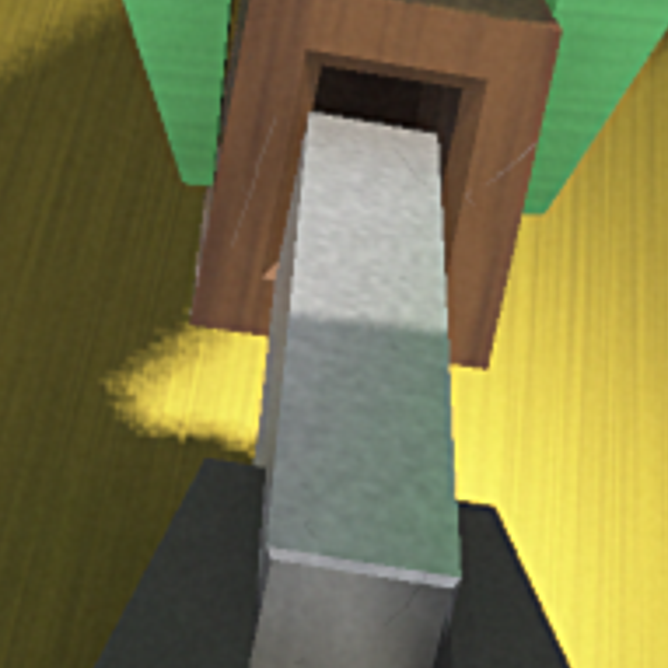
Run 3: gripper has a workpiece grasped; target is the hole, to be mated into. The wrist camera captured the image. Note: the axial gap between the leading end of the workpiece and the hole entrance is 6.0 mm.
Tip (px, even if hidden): [355, 205]
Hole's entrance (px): [374, 179]
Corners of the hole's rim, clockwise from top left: [321, 71], [465, 95], [425, 285], [284, 263]
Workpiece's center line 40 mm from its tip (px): [342, 545]
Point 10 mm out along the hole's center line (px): [379, 228]
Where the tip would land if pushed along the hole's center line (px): [352, 177]
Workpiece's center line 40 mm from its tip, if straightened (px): [379, 476]
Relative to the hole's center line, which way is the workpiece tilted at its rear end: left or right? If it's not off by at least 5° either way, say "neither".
neither
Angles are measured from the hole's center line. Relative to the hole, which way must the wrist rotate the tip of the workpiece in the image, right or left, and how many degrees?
Left, 4 degrees
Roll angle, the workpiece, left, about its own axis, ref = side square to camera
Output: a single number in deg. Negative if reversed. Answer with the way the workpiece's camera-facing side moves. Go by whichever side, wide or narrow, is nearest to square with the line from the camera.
-9
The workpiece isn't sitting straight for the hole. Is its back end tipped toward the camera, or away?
Away
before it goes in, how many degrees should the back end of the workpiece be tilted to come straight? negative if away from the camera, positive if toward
+6°
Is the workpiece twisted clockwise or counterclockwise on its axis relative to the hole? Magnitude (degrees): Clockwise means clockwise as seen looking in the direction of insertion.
0°
